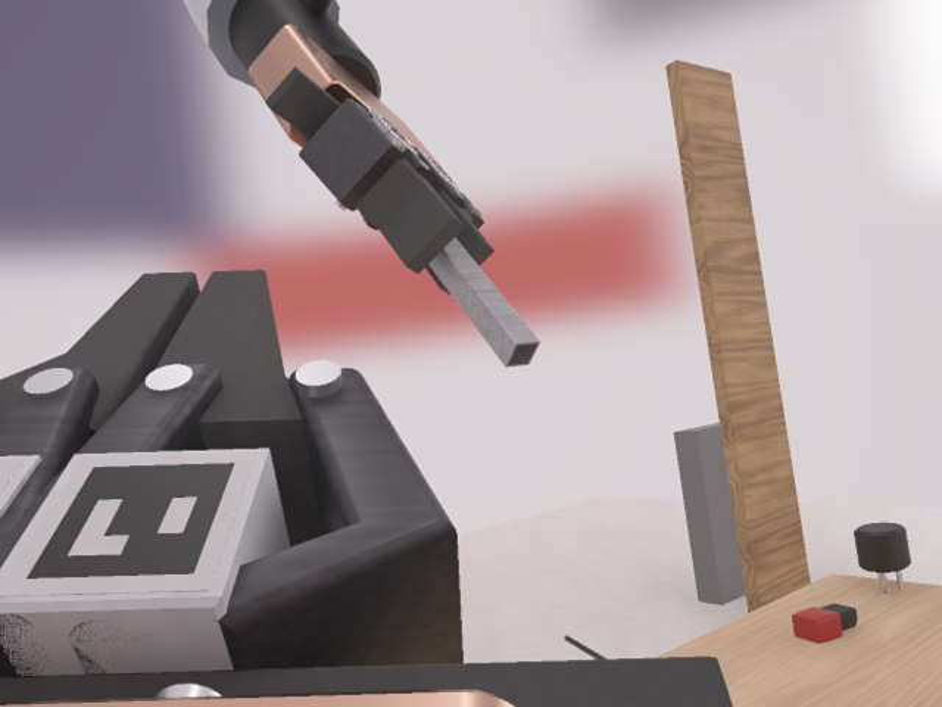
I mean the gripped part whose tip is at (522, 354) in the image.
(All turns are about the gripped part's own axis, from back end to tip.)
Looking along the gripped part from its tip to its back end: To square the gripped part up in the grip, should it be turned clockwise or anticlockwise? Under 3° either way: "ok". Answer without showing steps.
clockwise
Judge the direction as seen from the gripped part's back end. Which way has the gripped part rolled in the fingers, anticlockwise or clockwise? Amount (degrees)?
30° clockwise
